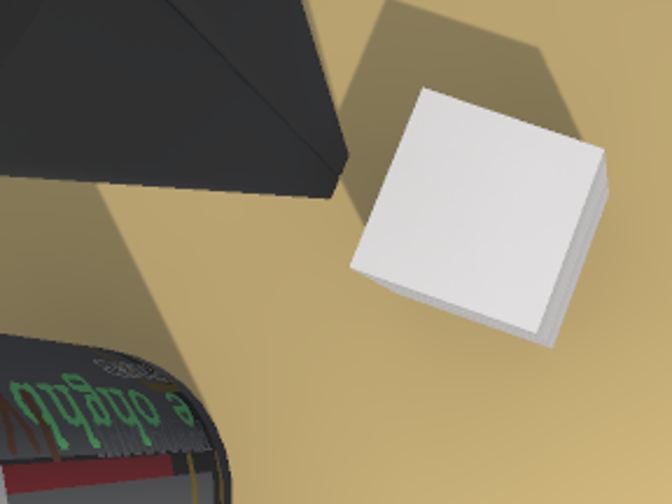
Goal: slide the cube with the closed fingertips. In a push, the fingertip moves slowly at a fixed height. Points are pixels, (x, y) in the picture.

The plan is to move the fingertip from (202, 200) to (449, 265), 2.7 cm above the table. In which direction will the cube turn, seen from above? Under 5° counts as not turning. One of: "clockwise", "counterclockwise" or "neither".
counterclockwise
